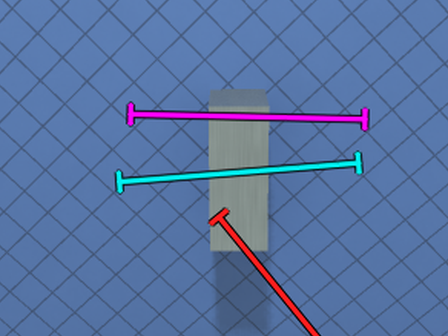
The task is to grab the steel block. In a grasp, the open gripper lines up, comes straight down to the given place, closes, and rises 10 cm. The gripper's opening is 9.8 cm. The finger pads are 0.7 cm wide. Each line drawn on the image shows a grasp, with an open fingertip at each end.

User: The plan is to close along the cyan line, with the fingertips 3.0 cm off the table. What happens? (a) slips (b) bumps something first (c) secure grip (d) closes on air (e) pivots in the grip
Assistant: c
